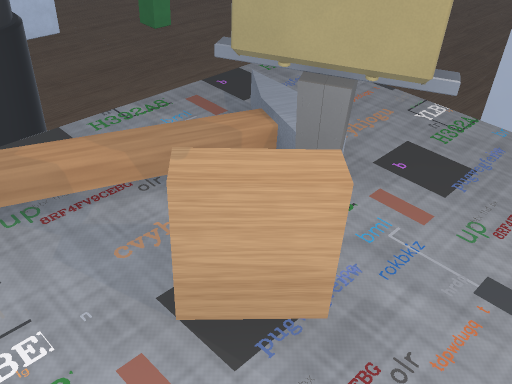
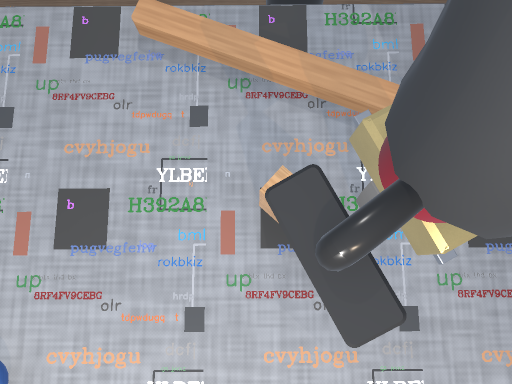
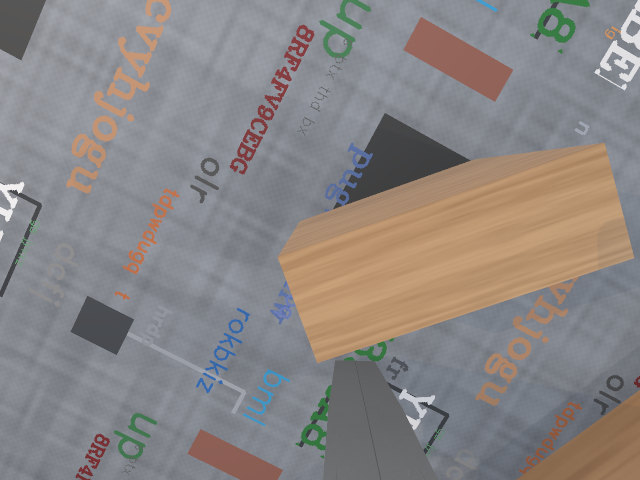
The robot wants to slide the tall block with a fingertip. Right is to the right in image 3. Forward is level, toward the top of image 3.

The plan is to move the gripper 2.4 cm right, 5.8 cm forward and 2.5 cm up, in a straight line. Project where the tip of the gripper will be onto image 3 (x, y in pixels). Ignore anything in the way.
(452, 213)

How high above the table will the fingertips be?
3.4 cm

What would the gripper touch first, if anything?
The tall block
